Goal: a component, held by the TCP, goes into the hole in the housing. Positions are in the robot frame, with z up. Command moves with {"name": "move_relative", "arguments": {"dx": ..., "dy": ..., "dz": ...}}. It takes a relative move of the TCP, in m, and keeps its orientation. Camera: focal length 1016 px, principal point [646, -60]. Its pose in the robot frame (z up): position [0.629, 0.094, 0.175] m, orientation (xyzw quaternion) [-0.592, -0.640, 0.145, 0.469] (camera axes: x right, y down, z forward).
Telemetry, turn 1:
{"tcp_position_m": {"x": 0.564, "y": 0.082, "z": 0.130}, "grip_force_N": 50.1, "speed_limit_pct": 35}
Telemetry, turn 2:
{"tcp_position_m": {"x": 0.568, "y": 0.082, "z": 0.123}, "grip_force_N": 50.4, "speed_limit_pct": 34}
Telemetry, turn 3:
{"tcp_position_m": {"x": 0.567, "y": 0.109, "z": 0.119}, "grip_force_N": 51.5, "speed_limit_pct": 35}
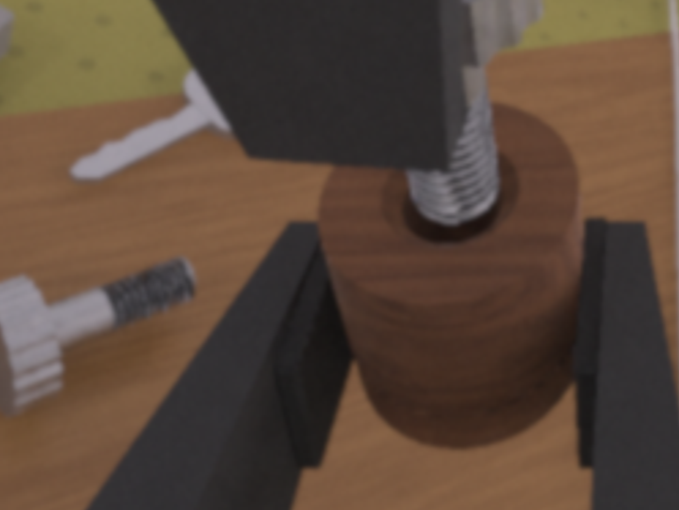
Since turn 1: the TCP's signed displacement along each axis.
{"x": 0.003, "y": 0.027, "z": -0.011}
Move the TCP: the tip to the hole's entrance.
{"name": "move_relative", "arguments": {"dx": 0.000, "dy": 0.000, "dz": 0.000}}
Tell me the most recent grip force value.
51.5 N
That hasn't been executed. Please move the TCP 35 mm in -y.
{"name": "move_relative", "arguments": {"dx": 0.000, "dy": -0.035, "dz": 0.000}}
